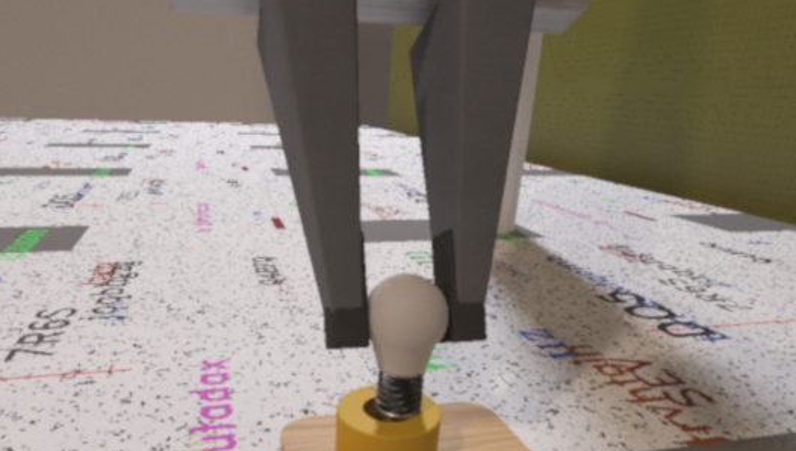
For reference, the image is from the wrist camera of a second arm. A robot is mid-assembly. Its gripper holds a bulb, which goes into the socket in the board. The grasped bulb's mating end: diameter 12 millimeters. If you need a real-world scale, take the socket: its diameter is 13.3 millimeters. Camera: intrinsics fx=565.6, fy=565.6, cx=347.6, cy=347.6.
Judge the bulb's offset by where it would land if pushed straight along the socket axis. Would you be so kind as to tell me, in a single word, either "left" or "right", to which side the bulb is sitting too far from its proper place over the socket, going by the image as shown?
right
